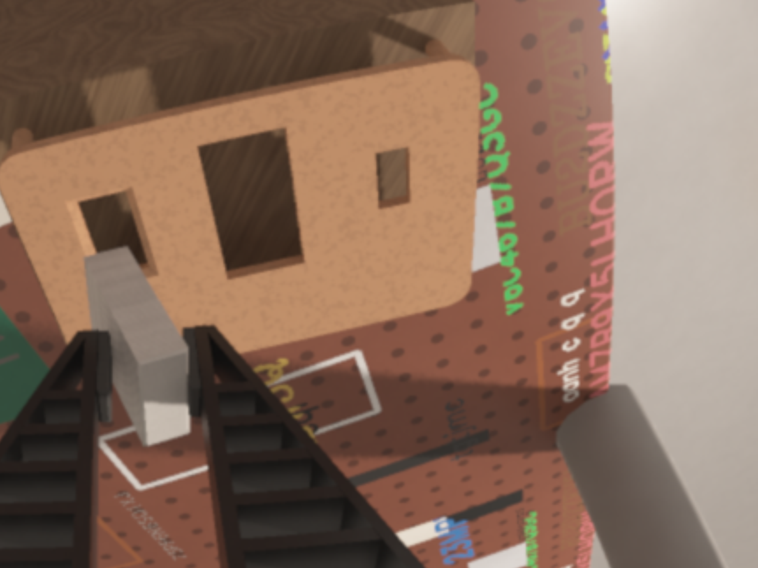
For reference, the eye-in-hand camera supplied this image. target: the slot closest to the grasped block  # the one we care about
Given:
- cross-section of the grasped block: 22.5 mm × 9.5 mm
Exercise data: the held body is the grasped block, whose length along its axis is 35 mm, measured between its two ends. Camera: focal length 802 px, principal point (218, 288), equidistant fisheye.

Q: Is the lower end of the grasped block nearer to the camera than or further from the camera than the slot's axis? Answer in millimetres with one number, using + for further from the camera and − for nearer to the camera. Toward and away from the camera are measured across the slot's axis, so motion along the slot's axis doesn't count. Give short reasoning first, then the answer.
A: Tip at (108, 292), slot at (114, 240)
Gap along the axis ≈ 27.2 mm
Pushed straight in, it lands at (104, 216)
Its miss has a component of 24.2 px nearer to the camera
Scale that way ≈ 3.21 px/mm
Offset = 24.2 / 3.21 = 7.5 mm
=> -7.5

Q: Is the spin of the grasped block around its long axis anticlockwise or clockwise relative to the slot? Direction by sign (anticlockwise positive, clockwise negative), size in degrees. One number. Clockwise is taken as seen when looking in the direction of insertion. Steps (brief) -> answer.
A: Across its tip, its midline runs from (89, 297) to (126, 288)
Matched to the slot, that would run from (90, 300) to (126, 285)
So it's rolled about 12° clockwise
=> -12

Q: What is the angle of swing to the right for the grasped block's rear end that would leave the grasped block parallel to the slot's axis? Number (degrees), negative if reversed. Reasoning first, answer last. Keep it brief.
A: Tip at (108, 292)
30 mm back along its center line: (156, 383)
If it were straight, that would be at (114, 400)
The difference has a component of 42.9 px to the right
At about 5.28 px/mm, that's 42.9 / 5.28 = 8.1 mm
Its rear end leans asin(8.1 / 30) = 16° that way, so its tip points to the left
=> -16

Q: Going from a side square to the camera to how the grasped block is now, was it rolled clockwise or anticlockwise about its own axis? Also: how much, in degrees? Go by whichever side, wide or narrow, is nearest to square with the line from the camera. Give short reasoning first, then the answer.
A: Across its tip, its midline runs from (89, 297) to (126, 288)
Square to the camera, that would run from (91, 302) to (125, 283)
So it's rolled about 18° clockwise
=> 18° clockwise

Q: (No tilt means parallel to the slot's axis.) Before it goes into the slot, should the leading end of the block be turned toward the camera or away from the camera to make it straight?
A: toward

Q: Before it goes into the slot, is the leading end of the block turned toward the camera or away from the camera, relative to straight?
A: away

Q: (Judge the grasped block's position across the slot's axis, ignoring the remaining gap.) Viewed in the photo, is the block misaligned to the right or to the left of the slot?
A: Left

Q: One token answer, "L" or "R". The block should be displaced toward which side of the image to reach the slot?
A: R
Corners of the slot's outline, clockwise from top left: (75, 206), (125, 194), (149, 271), (103, 281)
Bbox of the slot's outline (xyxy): [75, 194, 149, 281]
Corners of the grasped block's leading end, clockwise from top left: (85, 256), (123, 247), (129, 325), (94, 335)
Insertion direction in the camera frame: [-0.13, -0.68, 0.72]
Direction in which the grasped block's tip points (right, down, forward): [-0.40, -0.57, 0.72]
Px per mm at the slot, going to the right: 4.0
